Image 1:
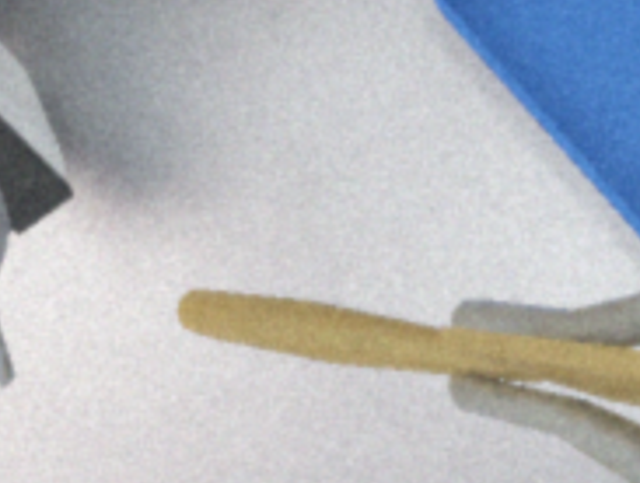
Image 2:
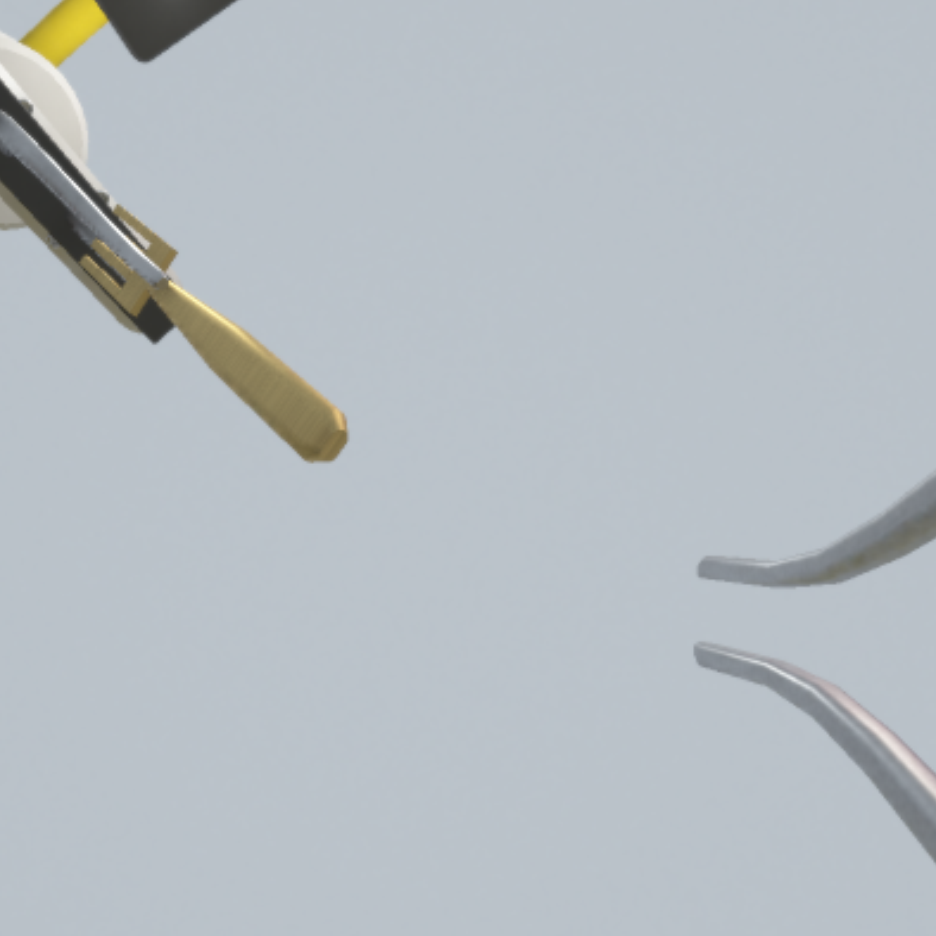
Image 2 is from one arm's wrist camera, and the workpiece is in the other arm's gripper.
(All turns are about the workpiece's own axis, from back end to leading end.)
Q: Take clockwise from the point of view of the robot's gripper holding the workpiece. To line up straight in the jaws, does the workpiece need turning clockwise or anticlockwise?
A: Anticlockwise
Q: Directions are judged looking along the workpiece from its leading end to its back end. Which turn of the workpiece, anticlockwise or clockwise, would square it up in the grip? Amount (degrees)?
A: 15° clockwise
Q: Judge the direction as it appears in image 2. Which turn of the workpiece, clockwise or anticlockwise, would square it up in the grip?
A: Clockwise
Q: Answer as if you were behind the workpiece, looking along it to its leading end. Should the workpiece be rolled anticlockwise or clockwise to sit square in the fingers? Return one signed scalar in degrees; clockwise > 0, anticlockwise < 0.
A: -15
